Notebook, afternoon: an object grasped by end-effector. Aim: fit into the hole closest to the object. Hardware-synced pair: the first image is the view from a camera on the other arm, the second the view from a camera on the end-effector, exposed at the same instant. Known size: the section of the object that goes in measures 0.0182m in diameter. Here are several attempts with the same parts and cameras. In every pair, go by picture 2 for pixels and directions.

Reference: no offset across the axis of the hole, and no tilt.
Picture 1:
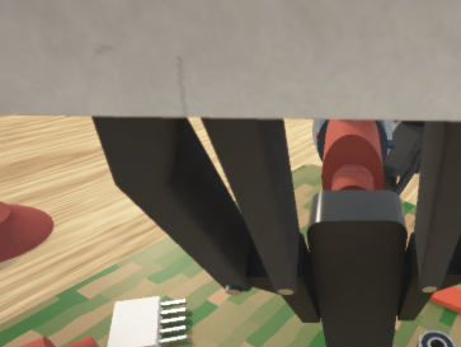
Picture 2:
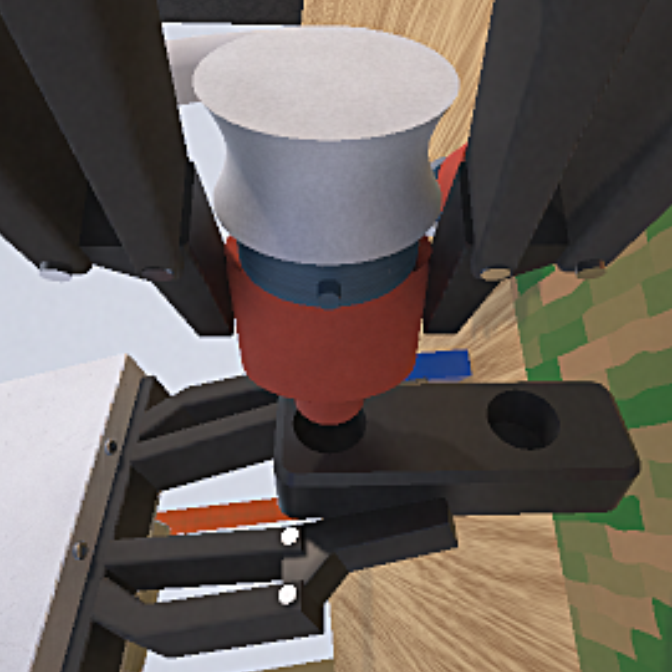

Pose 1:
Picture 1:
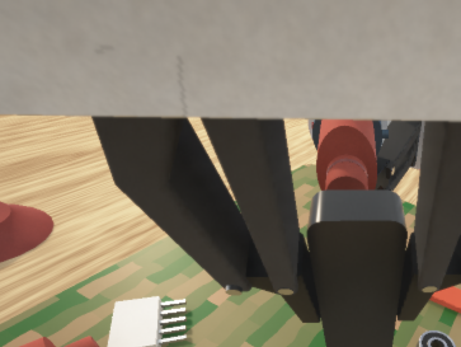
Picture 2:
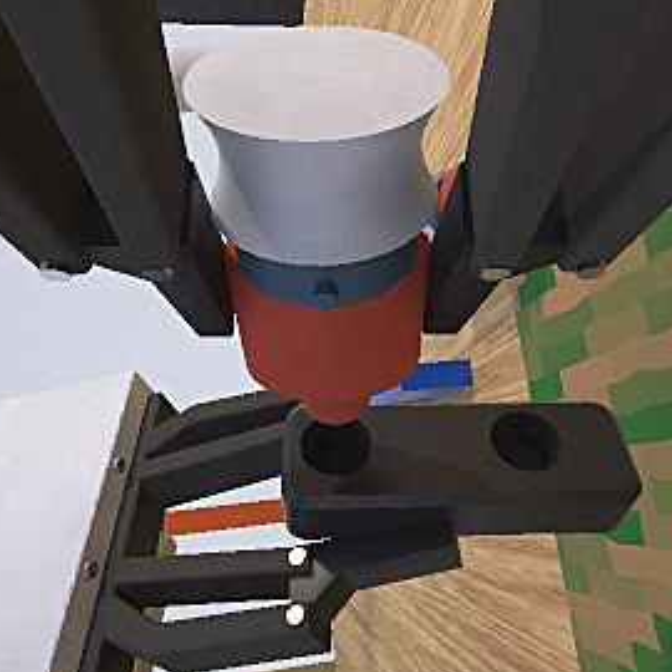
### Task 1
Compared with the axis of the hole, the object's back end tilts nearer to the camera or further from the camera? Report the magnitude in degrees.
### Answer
0°
